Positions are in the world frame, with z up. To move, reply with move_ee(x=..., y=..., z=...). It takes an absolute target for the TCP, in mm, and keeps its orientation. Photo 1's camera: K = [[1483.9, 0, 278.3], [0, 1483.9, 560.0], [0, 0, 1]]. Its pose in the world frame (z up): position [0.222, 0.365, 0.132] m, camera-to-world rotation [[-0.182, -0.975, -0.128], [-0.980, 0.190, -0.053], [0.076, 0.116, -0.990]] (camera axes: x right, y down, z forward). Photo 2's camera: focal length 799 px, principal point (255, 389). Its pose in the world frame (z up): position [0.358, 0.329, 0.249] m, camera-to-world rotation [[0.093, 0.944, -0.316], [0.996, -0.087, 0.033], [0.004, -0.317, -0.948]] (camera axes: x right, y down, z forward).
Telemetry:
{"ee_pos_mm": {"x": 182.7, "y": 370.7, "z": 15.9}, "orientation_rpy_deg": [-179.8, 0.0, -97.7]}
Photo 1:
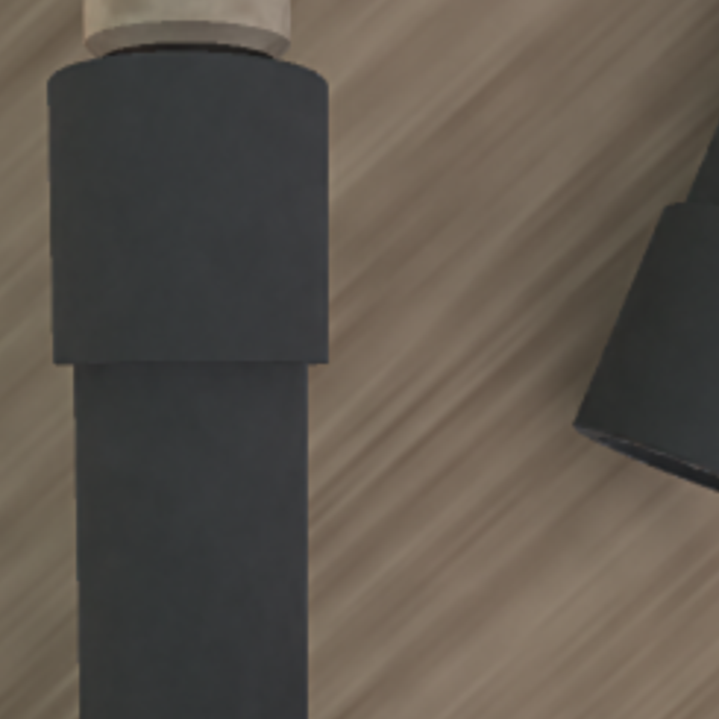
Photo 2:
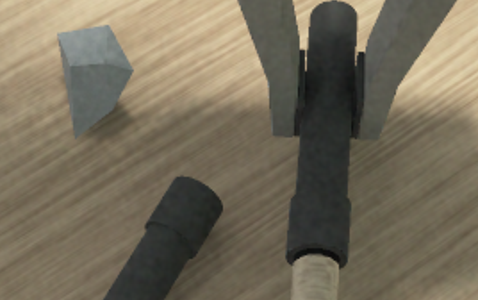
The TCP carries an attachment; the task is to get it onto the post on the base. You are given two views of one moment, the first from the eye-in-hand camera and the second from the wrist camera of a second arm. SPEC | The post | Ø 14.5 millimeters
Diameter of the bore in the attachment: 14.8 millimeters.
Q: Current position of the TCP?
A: {"x": 182.7, "y": 370.7, "z": 15.9}
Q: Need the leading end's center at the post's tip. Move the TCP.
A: move_ee(x=184.1, y=370.4, z=15.8)
